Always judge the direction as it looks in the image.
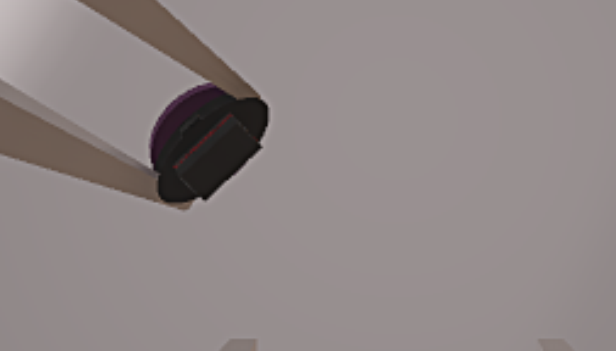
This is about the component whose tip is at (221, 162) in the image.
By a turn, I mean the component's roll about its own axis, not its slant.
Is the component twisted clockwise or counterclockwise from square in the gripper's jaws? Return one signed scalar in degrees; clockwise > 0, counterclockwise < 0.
14

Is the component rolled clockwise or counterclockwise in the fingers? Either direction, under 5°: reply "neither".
Clockwise

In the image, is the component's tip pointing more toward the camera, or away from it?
Toward
